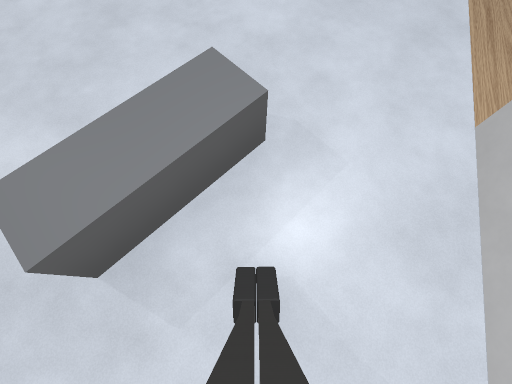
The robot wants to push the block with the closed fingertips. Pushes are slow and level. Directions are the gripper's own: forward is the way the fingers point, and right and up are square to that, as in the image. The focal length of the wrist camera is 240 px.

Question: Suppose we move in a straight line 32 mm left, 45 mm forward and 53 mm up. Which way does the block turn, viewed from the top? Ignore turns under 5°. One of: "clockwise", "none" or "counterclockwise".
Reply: counterclockwise

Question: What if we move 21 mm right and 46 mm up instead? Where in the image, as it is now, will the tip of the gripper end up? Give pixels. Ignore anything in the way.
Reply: (302, 190)
